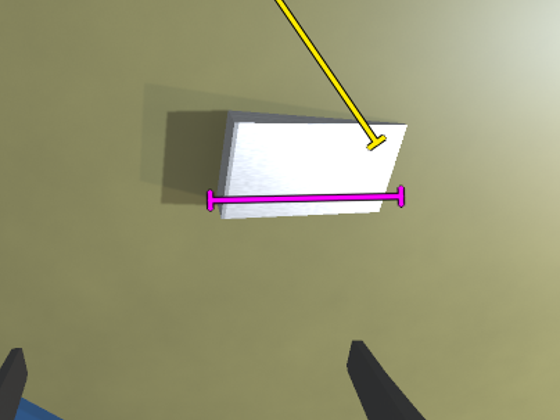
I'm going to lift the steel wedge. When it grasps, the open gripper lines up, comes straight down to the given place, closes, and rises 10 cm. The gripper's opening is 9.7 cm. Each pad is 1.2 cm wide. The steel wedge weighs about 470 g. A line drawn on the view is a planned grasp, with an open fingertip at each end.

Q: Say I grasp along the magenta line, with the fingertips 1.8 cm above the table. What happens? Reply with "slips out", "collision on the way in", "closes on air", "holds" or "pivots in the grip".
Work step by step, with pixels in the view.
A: Open fingertips: (210, 200) and (401, 196)
Way in: clear.
The fingers overlap it by 0.6 cm from their tips.
They meet a corner or a slope.
That's too steep for friction to hold.
Answer: slips out
